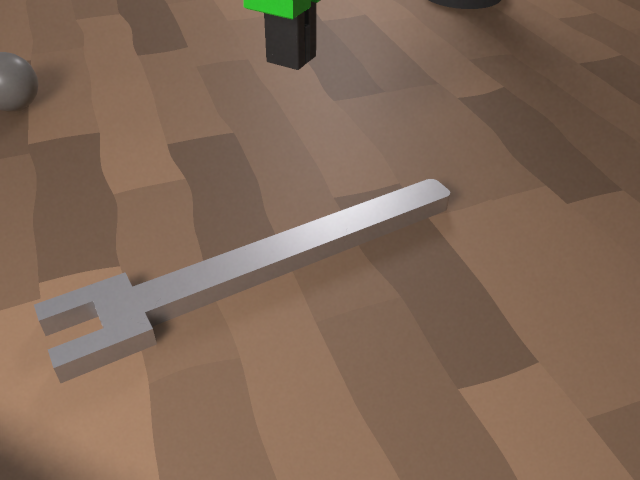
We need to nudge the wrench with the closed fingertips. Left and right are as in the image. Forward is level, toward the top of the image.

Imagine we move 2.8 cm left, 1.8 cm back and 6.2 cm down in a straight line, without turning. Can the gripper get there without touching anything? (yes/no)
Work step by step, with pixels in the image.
Path of the gripper's tip: (291, 59) to (244, 171)
Height above the table: 9.9 cm to 3.8 cm
Nothing is in the way.
Answer: yes
